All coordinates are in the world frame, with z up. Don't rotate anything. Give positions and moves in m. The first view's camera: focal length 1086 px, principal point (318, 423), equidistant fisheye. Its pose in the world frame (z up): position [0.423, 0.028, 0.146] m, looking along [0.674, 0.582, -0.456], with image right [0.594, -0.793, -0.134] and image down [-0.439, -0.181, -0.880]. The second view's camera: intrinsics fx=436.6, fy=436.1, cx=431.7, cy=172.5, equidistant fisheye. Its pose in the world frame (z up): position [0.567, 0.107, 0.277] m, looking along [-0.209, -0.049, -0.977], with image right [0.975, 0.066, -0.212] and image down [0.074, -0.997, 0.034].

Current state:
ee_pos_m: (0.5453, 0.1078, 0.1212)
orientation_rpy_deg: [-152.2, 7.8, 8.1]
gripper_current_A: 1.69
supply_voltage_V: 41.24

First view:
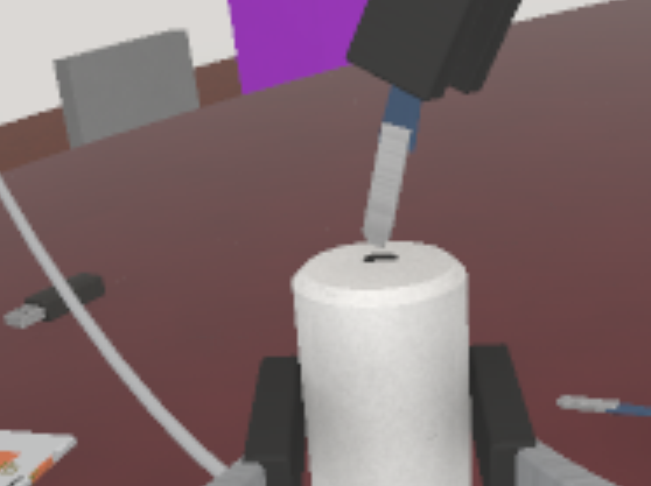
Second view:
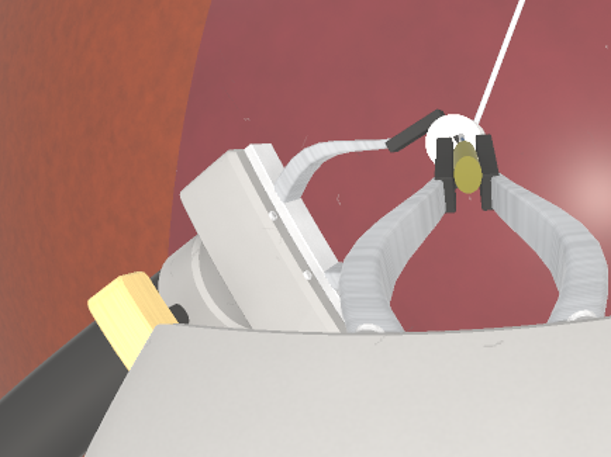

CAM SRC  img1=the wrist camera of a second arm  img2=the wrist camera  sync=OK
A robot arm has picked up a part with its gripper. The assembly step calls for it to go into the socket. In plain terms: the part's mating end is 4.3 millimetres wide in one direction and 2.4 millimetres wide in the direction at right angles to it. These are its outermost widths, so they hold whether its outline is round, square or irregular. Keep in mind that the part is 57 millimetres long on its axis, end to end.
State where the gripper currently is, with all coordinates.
(0.5453, 0.1078, 0.1212)

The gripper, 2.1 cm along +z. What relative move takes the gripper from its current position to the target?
(0.0000, 0.0000, 0.0210)
